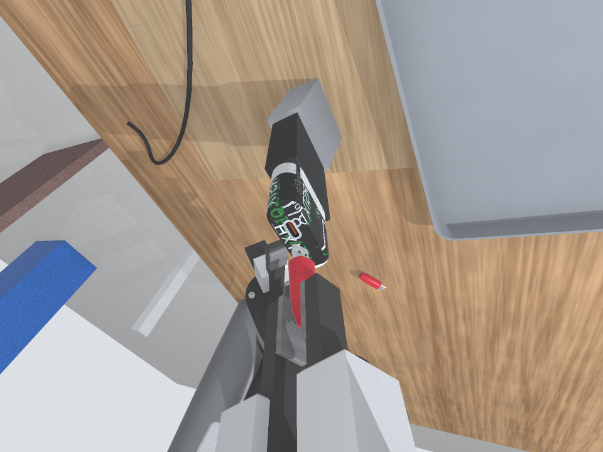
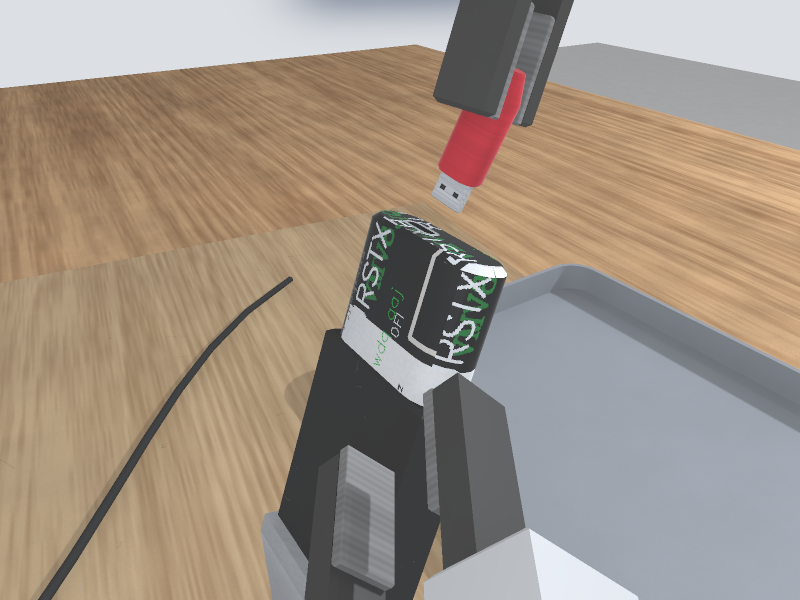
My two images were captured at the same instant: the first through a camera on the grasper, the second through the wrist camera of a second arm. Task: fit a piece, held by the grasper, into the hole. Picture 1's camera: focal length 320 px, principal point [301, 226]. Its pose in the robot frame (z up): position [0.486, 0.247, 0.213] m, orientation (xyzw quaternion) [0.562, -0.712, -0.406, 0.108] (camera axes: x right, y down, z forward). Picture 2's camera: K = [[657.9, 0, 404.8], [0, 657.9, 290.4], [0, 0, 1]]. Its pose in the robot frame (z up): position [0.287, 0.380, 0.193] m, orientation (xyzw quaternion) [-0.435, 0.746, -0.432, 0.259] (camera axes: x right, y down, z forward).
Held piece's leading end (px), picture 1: [299, 248]
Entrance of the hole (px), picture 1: [292, 229]
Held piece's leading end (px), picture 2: [445, 203]
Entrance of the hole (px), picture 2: [420, 227]
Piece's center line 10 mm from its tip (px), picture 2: [464, 163]
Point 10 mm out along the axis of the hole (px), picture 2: [433, 185]
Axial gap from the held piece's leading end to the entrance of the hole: 7 mm
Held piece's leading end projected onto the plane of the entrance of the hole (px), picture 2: [436, 234]
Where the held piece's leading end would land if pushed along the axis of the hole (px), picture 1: [299, 236]
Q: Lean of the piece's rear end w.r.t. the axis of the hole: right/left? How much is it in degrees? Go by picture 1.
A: 5 deg right
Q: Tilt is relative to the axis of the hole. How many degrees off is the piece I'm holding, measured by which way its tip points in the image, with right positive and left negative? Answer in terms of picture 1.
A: -5°
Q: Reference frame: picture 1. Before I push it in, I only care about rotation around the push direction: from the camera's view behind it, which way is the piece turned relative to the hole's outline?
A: Counterclockwise
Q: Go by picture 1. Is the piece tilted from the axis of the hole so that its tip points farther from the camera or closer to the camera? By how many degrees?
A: 12 deg closer
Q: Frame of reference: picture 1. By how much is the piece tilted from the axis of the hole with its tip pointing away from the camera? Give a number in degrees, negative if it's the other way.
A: -12
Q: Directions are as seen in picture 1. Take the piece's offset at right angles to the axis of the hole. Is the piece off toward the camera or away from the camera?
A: away from the camera
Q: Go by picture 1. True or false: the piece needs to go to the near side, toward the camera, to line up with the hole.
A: True
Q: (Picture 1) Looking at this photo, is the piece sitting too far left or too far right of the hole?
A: It's sitting too far right.
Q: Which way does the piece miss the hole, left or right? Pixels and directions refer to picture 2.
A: right
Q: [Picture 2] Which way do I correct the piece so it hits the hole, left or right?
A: left
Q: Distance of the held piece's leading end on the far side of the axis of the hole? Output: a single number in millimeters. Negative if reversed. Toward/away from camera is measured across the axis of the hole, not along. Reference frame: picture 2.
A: -2
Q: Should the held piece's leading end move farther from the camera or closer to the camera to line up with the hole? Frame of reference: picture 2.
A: Farther
